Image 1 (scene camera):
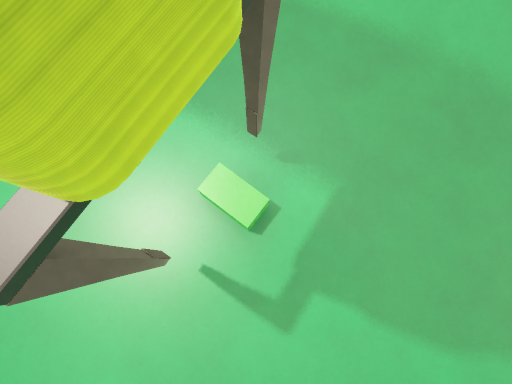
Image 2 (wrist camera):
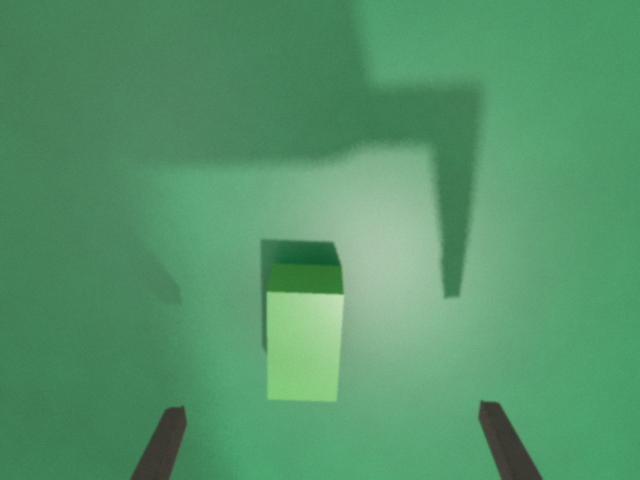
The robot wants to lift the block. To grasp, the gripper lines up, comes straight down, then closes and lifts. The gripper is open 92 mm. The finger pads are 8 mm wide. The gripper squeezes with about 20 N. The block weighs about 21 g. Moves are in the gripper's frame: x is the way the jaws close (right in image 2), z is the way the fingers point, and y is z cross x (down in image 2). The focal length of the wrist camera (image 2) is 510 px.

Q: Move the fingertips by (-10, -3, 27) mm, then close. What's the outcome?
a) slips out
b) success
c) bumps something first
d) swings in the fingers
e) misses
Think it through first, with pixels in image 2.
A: Open fingertips: (174, 353) and (430, 348)
Their height above the table: 15 mm
Way in: clear.
The fingers overlap it by 6 mm from their tips.
Width at the pads: 24 mm
Once gripped, the pads press on it head-on.
Weight: about 21 g
Center of mass: (304, 332), 5 mm horizontally from the middle of where it's gripped
The pads can hold that.
Answer: b

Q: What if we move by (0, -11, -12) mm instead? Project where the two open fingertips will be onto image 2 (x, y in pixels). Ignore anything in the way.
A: (169, 416) and (495, 411)

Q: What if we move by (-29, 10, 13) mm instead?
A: (114, 410) and (380, 406)
